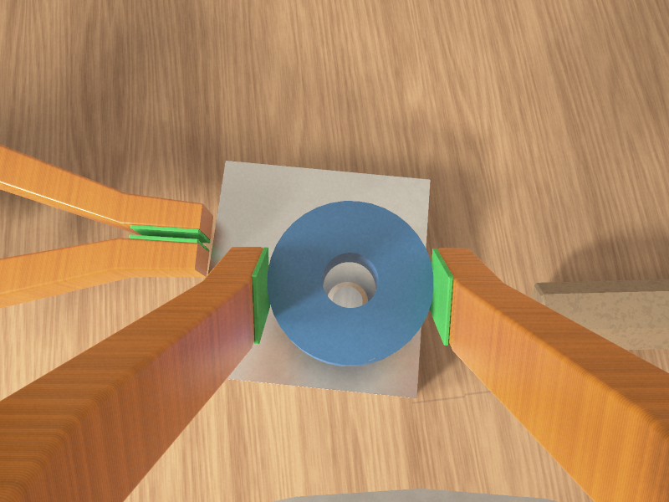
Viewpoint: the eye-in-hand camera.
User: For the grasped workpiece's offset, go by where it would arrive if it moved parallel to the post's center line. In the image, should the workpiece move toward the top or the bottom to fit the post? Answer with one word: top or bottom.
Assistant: bottom
